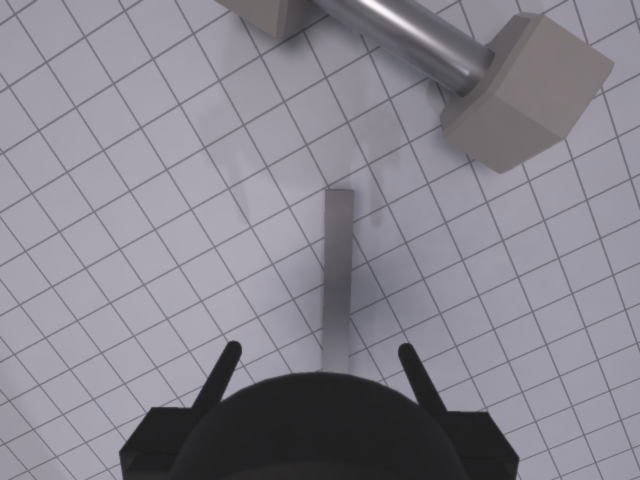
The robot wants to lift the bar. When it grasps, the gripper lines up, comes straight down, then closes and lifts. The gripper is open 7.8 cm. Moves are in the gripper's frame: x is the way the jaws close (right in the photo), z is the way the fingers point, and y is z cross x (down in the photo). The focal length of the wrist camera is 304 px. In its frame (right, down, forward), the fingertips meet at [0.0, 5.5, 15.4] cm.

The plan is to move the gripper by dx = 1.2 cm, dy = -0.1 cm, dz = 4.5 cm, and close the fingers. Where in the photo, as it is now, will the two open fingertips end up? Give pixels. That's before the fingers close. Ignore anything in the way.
[278, 309] and [399, 311]

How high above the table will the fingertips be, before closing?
2.6 cm

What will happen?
The fingers miss it, and close on air.

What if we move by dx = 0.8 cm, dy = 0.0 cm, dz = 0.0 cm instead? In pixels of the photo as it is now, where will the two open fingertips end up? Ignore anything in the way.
[259, 348] and [413, 350]

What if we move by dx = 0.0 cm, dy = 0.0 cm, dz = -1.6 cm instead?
[233, 367] and [405, 370]

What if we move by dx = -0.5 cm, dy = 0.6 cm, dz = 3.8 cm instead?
[250, 323] and [373, 324]

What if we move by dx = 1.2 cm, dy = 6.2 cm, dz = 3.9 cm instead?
[278, 399] and [394, 401]

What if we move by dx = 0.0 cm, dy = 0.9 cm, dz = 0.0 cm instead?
[243, 363] and [396, 365]

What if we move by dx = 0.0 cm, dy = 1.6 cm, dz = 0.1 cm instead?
[245, 375] and [395, 377]

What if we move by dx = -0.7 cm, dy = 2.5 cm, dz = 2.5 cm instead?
[244, 361] and [373, 363]

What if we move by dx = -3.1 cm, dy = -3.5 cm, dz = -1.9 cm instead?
[155, 296] and [339, 299]
